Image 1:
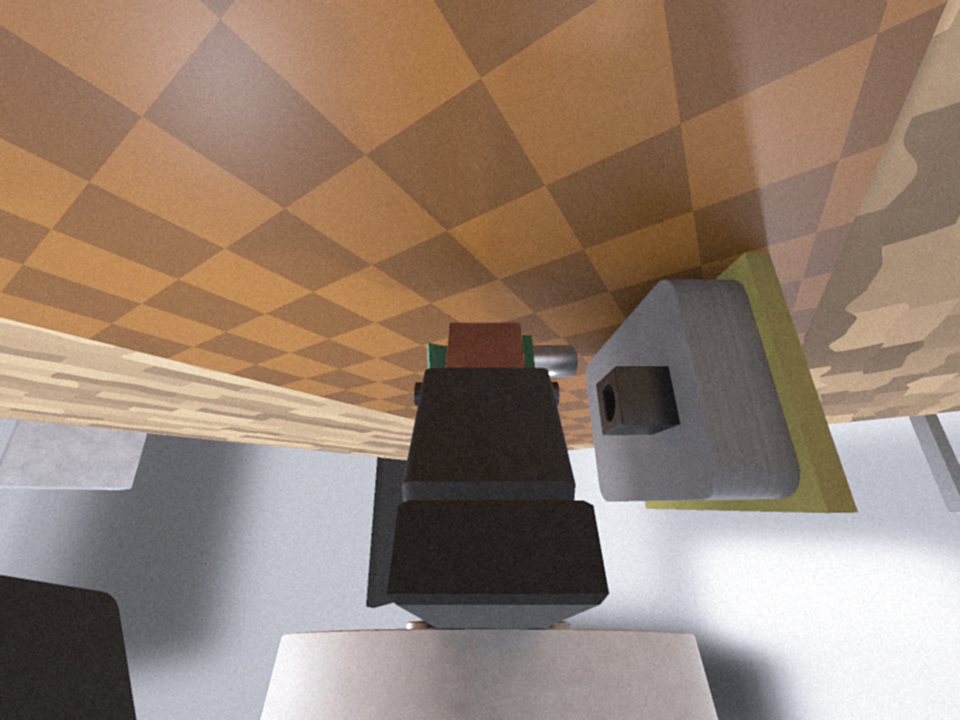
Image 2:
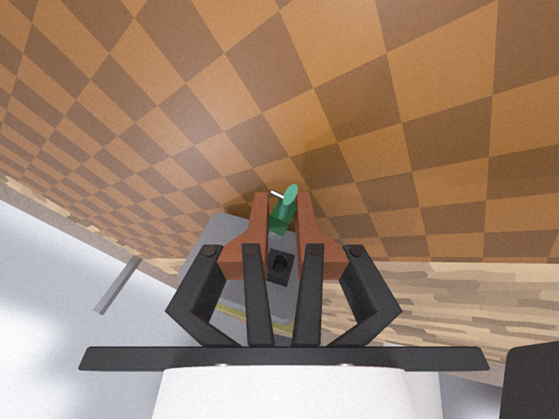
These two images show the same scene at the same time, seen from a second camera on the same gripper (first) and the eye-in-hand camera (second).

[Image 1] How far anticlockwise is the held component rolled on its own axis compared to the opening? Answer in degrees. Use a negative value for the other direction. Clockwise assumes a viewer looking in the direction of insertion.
-7
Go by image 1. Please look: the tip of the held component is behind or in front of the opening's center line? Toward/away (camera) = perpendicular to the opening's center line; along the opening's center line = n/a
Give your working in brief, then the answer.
Image 1: tip at [571, 360], opening at [607, 402]
Image 2: tip at [275, 232], opening at [279, 262]
Let g be the gap along the axis, d the offset away from image 1's camera, and s the offset downward in image 1
s ≈ -11.5 mm
In image 1 it looks 9.6 mm out along the axis: 0.94 g + 0.35 d + 0.02 s = 9.6
In image 2 it looks -3.3 mm across the axis (right is positive): -0.86 d - 0.5 s = -3.3
Solving: g = 6.5 mm, d = 10.5 mm
=> behind
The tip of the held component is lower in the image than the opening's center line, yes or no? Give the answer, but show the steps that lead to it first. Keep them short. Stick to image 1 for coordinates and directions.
Tip at [571, 360], opening at [607, 402]
Gap along the axis ≈ 6.6 mm
Pushed straight in, it lands at [593, 360]
Its miss has a component of 41.5 px toward the top of the picture
Scale that way ≈ 3.6 px/mm
Offset = 41.5 / 3.6 = 11.5 mm
=> no
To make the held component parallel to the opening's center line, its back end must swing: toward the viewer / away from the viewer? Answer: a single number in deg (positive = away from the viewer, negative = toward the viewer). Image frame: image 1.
+10
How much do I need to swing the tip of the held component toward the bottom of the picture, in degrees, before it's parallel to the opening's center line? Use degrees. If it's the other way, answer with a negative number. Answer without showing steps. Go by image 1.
+1
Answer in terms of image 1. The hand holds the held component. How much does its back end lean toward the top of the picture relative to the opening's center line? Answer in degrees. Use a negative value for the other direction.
-1
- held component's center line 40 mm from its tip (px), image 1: [433, 363]
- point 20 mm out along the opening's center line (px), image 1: [532, 403]
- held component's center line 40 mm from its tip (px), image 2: [289, 196]
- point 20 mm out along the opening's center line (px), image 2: [280, 246]
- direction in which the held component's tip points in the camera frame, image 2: [-0.17, 0.48, 0.86]
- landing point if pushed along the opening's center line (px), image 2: [275, 238]
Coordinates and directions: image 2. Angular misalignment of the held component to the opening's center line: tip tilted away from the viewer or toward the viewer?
away
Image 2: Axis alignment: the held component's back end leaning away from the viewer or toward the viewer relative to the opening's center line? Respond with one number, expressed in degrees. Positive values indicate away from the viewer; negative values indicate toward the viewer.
-6
